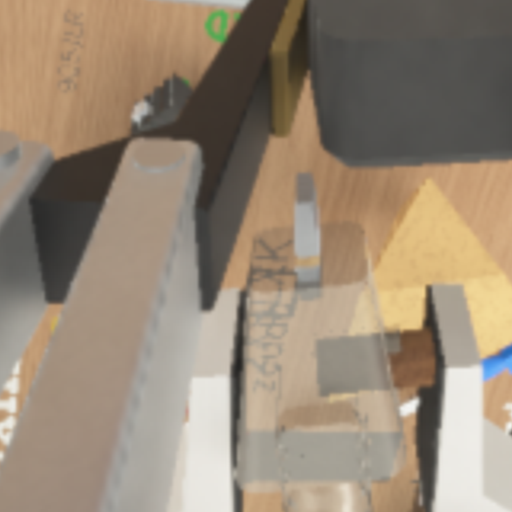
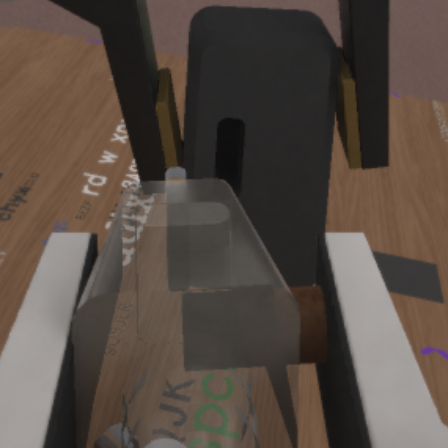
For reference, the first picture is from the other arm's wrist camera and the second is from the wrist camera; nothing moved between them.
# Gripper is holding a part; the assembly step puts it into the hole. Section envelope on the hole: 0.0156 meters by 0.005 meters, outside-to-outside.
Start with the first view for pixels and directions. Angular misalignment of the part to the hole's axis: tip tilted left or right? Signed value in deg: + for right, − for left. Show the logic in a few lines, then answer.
Tip at (303, 187)
50 mm back along its center line: (325, 479)
If it were straight, that would be at (307, 482)
The difference has a component of 18.2 px right
At about 6.52 px/mm, that's 18.2 / 6.52 = 2.8 mm
Its back end leans asin(2.8 / 50) = 3° that way, so its tip points left
Answer: -3
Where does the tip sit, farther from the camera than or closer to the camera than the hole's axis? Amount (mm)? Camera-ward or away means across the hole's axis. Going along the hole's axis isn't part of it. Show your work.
The first view: tip at (303, 187), hole at (371, 100)
The second view: tip at (175, 194), hole at (229, 159)
Let g be the gap along the axis, d the offset away from the first view's camera, and s the offset to the right in the first view
s ≈ -9.4 mm
In the first view it looks 12.1 mm out along the axis: 0.93 g - 0.36 d - 0.01 s = 12.1
In the second view it looks 4.5 mm out along the axis: 0.48 g + 0.88 d + 0.07 s = 4.5
Solving: g = 12.5 mm, d = -1.0 mm
Answer: closer, 1.0 mm
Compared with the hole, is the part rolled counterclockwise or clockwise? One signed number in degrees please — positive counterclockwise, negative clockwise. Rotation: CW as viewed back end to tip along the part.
3
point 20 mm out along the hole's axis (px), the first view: (370, 230)
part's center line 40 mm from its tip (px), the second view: (188, 405)
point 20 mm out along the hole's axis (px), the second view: (236, 226)
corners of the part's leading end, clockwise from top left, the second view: (168, 167), (181, 166), (182, 221), (168, 222)
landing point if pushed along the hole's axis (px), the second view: (176, 155)
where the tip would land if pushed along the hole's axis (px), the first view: (302, 103)
